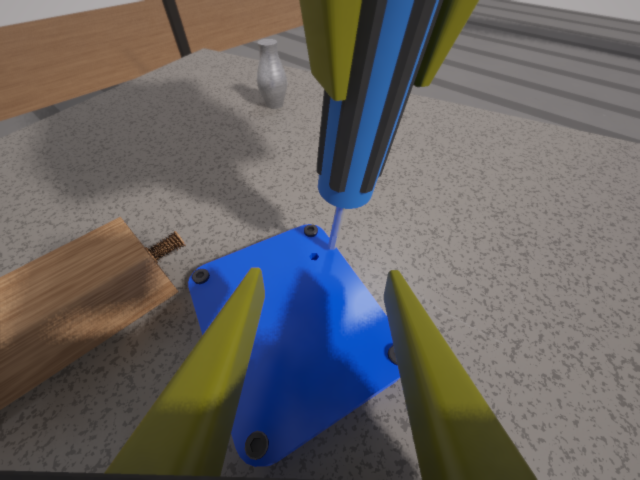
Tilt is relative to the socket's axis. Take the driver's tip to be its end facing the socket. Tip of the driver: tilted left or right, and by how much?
Left by 5°
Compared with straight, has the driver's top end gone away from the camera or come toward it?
Toward
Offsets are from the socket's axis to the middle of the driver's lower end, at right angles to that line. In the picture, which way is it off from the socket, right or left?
right
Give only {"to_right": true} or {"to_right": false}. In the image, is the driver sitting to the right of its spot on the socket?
{"to_right": true}
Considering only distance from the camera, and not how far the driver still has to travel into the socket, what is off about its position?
It is too far from the camera
